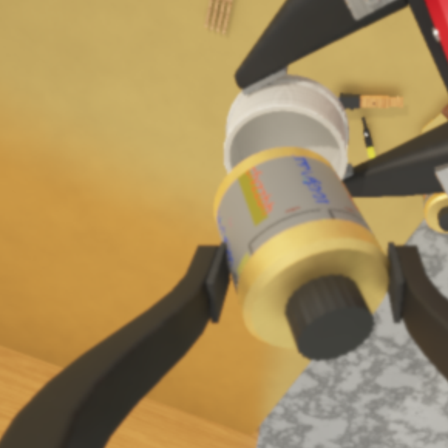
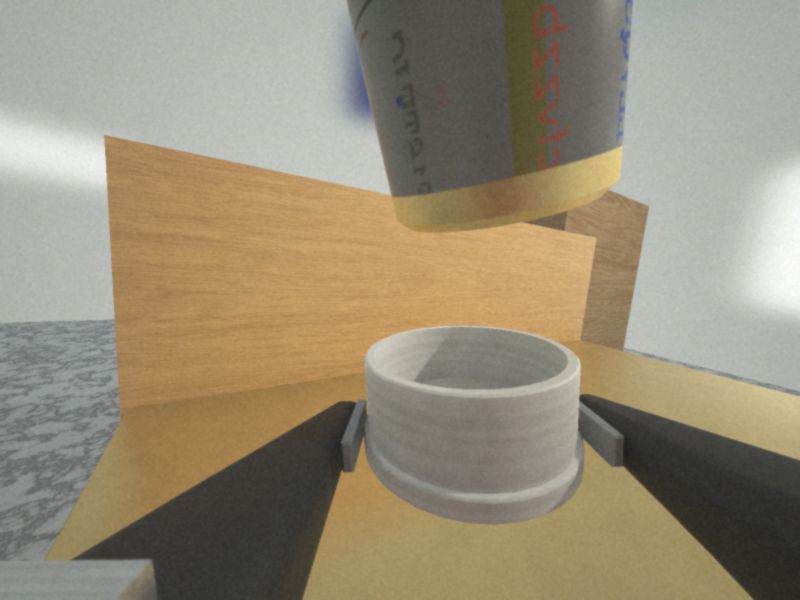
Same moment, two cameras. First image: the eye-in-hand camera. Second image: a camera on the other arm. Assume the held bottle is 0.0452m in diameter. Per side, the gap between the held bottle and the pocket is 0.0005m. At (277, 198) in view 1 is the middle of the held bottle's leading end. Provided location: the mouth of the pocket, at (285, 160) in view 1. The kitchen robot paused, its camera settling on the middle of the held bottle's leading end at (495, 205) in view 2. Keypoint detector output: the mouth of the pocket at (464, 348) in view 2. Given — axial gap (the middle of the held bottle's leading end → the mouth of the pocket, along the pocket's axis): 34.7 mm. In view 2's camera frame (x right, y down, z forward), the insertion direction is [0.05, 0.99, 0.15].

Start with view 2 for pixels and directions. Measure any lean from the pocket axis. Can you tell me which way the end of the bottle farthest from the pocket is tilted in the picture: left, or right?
Left

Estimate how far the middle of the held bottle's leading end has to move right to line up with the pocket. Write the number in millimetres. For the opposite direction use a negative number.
-7.5

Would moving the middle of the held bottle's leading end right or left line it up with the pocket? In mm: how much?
Left, 7.5 mm

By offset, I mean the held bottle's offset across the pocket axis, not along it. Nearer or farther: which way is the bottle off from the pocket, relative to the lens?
Nearer

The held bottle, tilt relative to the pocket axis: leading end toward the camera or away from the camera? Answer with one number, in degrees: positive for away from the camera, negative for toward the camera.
17.8
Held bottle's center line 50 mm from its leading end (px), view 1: (323, 304)
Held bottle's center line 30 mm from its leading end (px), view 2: (480, 41)
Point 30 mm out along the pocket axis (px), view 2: (462, 229)
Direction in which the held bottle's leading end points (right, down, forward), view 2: [0.23, 0.89, 0.40]
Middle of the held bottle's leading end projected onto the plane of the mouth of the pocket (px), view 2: (495, 351)
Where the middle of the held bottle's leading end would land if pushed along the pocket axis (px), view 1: (282, 145)
